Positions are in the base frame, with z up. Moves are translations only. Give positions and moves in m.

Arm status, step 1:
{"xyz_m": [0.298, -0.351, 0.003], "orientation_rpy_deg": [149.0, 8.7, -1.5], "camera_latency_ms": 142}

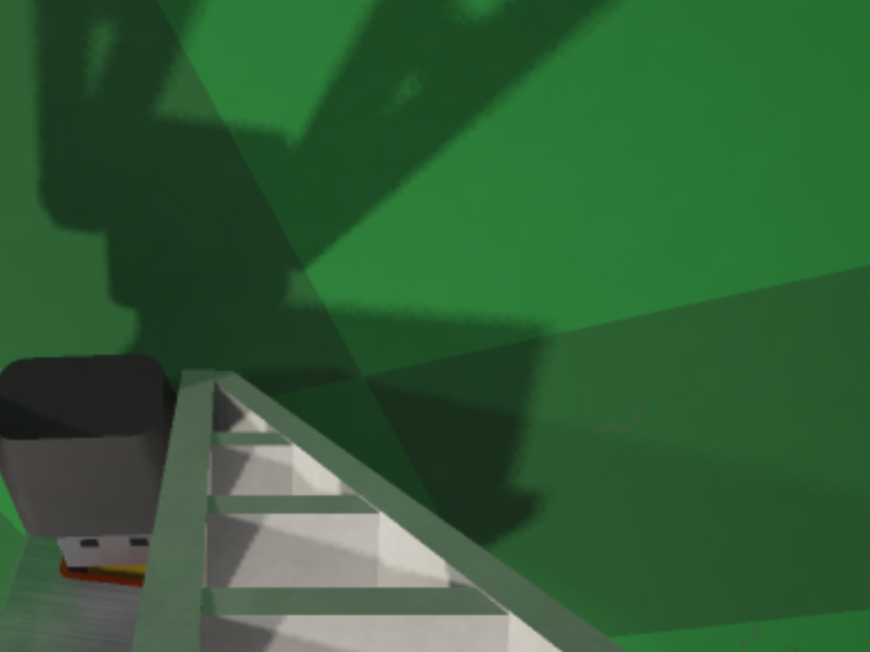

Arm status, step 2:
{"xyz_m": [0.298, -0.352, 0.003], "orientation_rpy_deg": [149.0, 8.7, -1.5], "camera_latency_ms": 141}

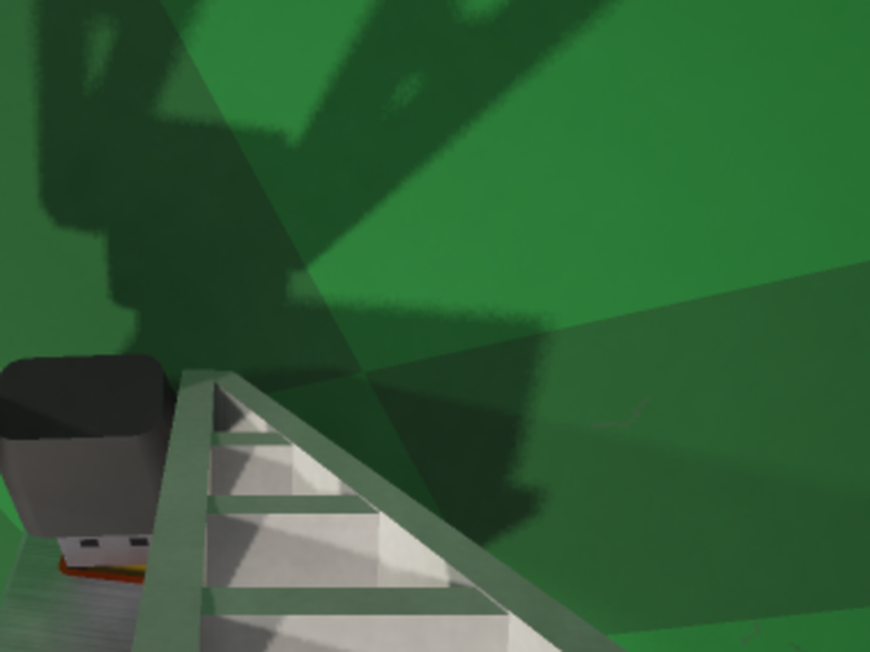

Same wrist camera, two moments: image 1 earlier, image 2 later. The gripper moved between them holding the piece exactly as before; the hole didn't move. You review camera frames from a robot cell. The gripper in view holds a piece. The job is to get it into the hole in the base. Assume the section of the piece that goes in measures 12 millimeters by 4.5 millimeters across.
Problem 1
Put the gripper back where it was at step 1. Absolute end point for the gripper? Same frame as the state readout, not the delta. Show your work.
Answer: Now at [0.298, -0.352, 0.003]
Move by [0.000, 0.001, 0.000]
x: 0.298 + 0.000 = 0.298
y: -0.352 + 0.001 = -0.351
z: 0.003 + 0.000 = 0.003
=> [0.298, -0.351, 0.003]
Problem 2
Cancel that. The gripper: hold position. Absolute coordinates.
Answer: [0.298, -0.352, 0.003]
